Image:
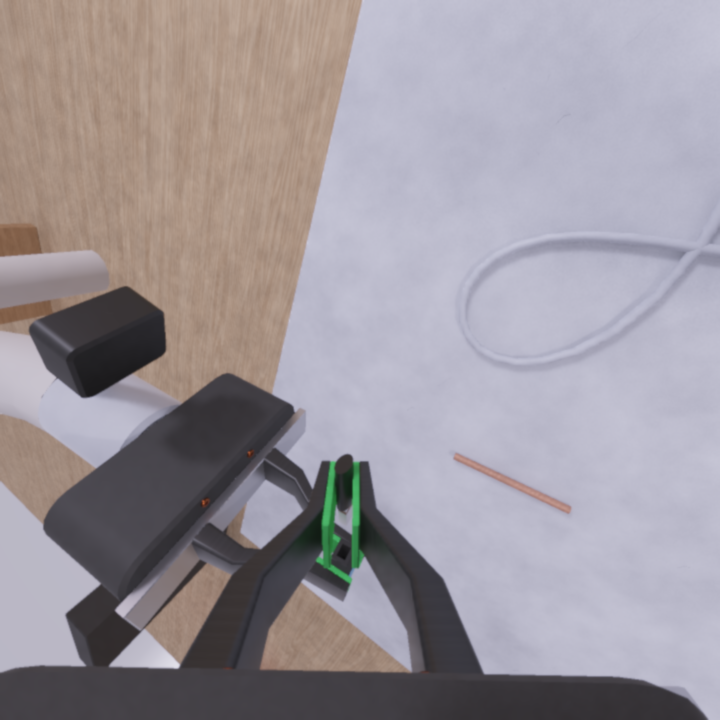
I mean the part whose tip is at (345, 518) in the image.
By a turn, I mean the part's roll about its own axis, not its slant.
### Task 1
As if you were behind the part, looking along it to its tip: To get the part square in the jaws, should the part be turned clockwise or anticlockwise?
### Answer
Anticlockwise
